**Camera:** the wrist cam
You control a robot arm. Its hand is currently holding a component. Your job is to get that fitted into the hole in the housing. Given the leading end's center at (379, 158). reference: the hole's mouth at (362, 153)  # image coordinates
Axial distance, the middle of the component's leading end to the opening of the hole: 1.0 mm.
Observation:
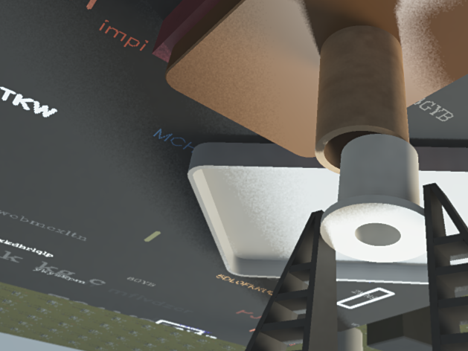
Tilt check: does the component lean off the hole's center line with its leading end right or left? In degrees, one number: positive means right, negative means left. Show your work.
Leading end at (379, 158)
20 mm back along its center line: (377, 230)
If it were straight, that would be at (381, 233)
The difference has a component of 4.2 px left
At about 4.52 px/mm, that's 4.2 / 4.52 = 0.9 mm
Its back end leans asin(0.9 / 20) = 3° that way, so its leading end points right
Final answer: +3
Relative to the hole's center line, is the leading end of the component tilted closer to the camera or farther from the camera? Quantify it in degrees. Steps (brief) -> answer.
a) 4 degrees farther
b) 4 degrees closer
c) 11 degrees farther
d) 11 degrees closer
If it were straight, the component would be seen about 57° from end-on
It's seen about 53° from end-on
Its back end leans 57 - 53 = 4° closer to the camera, so its leading end points farther from the camera
Final answer: a
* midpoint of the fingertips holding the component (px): (376, 204)
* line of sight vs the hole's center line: 57 degrees
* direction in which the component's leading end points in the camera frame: [0.11, -0.71, 0.69]
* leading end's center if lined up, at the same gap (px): (362, 156)
